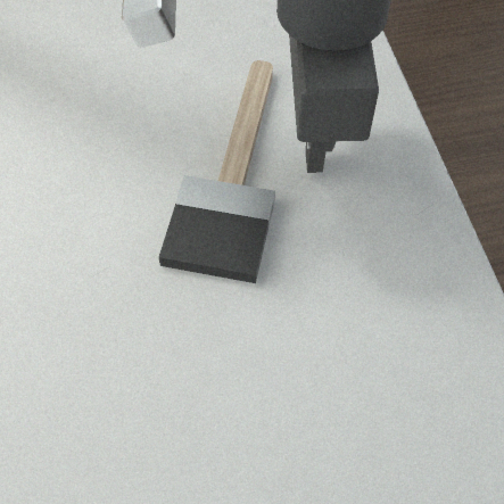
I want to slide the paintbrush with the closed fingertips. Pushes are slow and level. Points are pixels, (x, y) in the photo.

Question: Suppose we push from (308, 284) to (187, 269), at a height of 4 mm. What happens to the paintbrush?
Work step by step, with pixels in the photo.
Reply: In the photo, it goes mostly left.
The center of mass is at (229, 189).
The push's line passes below the center of mass.
Pushing left, below the center of mass, turns it clockwise.
Answer: It slides, and turns clockwise by about 25° (seen from above).
